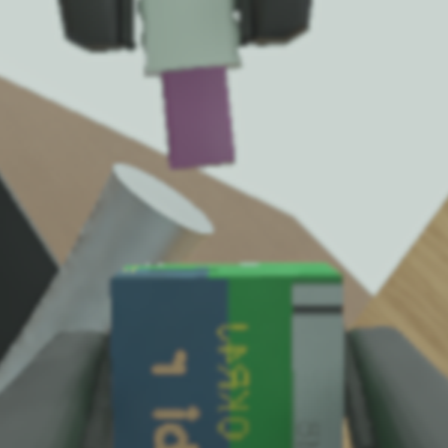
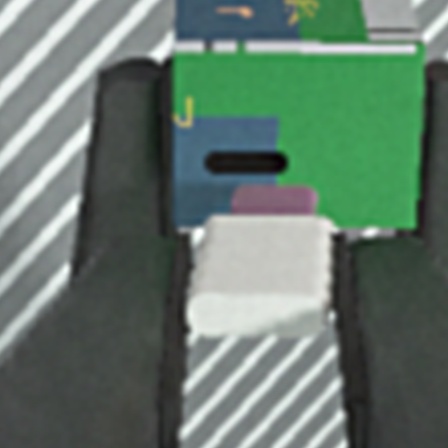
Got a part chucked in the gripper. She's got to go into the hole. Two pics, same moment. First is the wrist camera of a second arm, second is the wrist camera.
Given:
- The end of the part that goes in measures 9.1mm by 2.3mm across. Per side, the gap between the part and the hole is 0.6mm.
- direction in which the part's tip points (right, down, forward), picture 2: [0.06, -0.35, 0.93]
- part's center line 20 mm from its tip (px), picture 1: [188, 22]
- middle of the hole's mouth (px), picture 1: [181, 271]
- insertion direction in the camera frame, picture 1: [0.01, 0.99, 0.12]
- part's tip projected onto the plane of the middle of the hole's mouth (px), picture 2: [272, 142]

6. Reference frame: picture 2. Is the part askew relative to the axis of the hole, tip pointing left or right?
right

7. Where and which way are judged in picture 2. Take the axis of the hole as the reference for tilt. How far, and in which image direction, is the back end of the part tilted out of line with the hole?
4° to the left
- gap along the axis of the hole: 14 mm
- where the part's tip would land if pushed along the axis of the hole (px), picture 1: [204, 269]
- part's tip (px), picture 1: [202, 166]

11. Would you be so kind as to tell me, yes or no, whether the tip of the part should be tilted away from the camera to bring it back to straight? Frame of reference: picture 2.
No

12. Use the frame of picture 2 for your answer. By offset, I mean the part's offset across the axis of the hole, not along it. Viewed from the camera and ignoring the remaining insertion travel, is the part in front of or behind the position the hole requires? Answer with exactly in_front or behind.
in_front

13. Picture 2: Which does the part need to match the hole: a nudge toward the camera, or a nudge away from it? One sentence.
It needs a nudge away from the camera.
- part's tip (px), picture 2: [276, 194]
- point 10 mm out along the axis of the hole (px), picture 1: [179, 194]
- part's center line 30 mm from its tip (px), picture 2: [259, 298]
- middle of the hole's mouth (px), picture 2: [246, 162]
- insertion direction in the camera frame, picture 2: [-0.03, -0.48, 0.88]
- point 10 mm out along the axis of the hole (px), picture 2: [247, 201]
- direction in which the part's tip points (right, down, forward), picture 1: [0.10, 0.99, -0.02]

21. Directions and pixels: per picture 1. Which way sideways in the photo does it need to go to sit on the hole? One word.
left

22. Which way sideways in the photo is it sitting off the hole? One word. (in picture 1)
right
